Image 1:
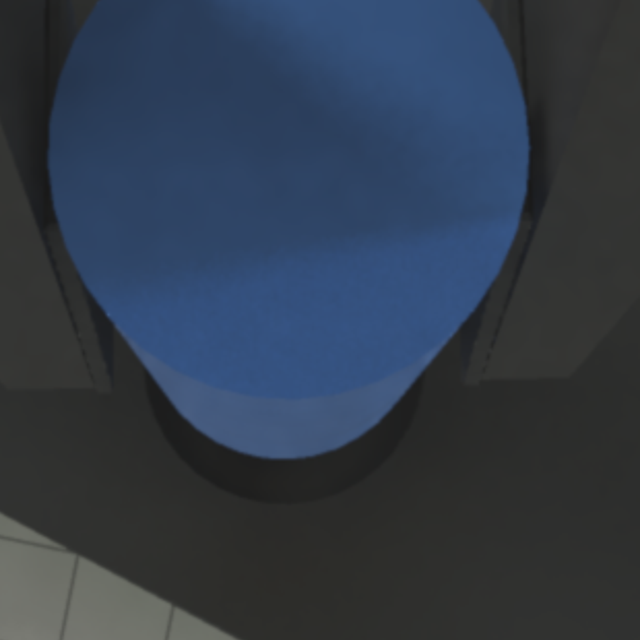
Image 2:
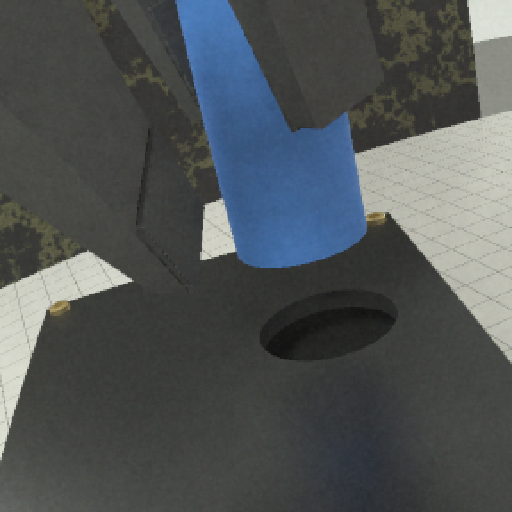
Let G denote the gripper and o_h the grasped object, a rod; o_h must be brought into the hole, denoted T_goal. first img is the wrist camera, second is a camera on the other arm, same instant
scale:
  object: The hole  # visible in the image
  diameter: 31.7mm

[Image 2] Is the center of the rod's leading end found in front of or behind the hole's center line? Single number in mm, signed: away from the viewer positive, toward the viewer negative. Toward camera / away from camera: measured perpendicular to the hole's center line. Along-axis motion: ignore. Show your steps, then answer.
Bottom at (301, 238), hole at (328, 322)
Gap along the axis ≈ 21.6 mm
Pushed straight in, it lands at (321, 326)
Its miss has a component of 2.5 px toward the viewer
Scale that way ≈ 2.08 px/mm
Offset = 2.5 / 2.08 = 1.2 mm
Answer: -1.2
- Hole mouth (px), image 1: (284, 361)
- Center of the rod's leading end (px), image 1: (283, 316)
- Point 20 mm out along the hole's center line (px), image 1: (285, 338)
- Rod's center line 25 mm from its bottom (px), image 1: (285, 272)
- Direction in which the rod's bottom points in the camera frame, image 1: [0.01, -0.10, 1.00]
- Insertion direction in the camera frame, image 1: [0.01, -0.10, 1.00]
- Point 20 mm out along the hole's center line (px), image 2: (310, 241)
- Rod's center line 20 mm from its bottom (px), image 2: (282, 148)
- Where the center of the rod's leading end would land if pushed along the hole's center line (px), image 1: (282, 343)
